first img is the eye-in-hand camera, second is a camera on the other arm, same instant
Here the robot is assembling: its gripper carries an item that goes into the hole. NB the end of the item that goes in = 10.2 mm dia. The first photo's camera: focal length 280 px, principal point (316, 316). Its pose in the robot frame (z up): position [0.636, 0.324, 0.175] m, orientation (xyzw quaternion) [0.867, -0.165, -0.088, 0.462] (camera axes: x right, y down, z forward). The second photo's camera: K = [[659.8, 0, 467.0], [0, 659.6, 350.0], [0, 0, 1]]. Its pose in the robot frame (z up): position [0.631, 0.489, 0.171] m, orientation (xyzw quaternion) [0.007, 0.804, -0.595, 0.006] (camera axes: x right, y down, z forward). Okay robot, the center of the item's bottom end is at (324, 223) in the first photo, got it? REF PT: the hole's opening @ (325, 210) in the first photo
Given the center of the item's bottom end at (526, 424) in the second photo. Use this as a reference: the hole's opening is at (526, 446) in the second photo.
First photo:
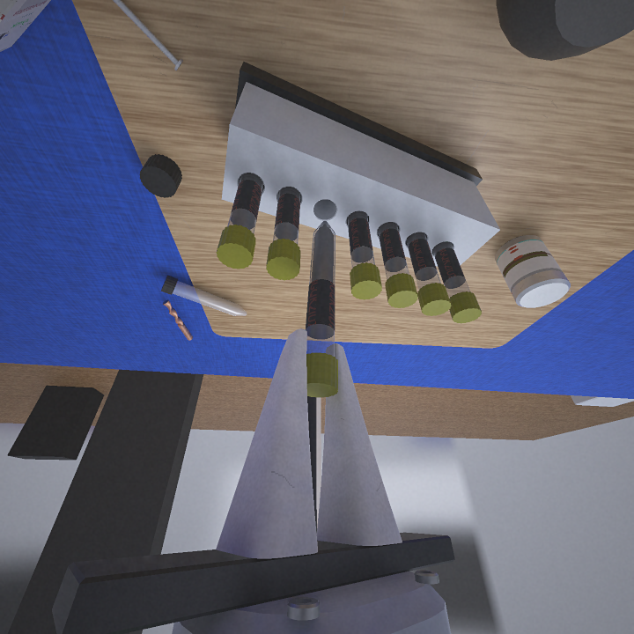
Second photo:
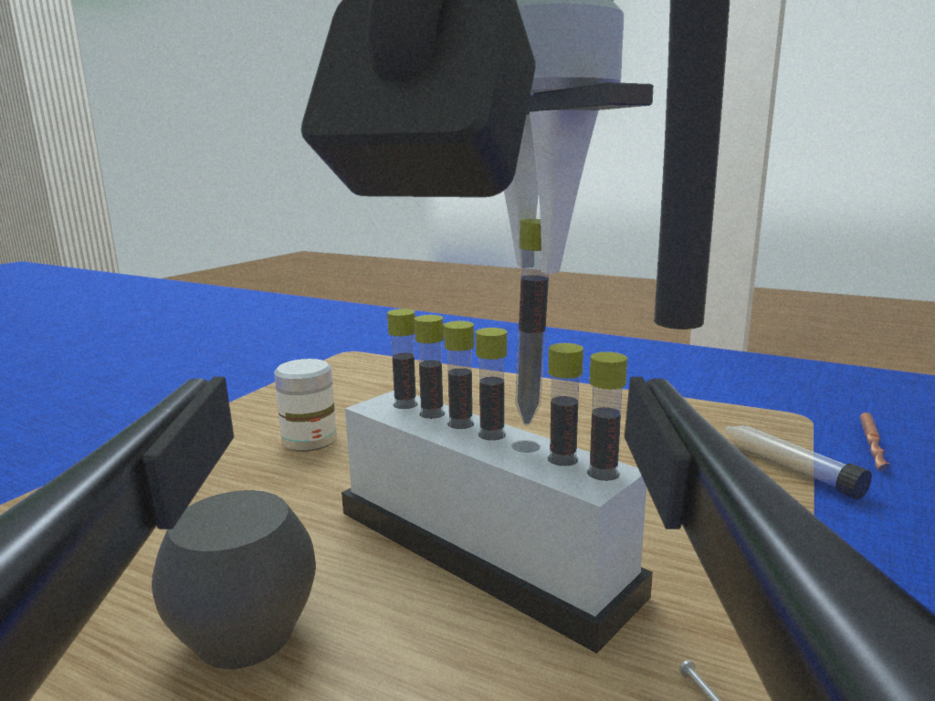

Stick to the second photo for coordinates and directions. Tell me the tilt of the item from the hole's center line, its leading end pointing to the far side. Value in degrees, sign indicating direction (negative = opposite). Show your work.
If it were straight, the item would be seen about 67° from end-on
It's seen about 65° from end-on
Its tail end leans 67 - 65 = 2° to the near side, so its leading end points to the far side
So: 2
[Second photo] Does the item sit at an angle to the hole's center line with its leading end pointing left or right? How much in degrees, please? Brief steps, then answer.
Leading end at (526, 424)
50 mm back along its center line: (533, 303)
If it were straight, that would be at (528, 302)
The difference has a component of 5.3 px right
At about 2.66 px/mm, that's 5.3 / 2.66 = 2.0 mm
Its tail end leans asin(2.0 / 50) = 2° that way, so its leading end points left
So: left, 2 degrees
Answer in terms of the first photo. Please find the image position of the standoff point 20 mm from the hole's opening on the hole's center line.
(325, 238)
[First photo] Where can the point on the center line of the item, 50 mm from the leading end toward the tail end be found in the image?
(321, 309)
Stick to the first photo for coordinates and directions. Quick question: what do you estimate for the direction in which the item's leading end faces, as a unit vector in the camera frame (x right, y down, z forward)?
[0.04, -0.82, 0.57]
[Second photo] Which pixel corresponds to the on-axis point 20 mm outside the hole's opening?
(526, 399)
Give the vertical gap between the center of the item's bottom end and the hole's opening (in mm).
9.3 mm
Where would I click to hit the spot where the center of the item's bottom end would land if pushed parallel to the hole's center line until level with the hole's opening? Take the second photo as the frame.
(526, 445)
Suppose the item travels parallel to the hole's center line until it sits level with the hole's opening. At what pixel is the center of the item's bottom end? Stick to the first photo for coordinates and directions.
(324, 210)
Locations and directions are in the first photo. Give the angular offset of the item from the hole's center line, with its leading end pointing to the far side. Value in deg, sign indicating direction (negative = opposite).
1
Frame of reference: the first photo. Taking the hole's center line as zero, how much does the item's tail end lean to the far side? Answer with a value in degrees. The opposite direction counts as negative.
-1
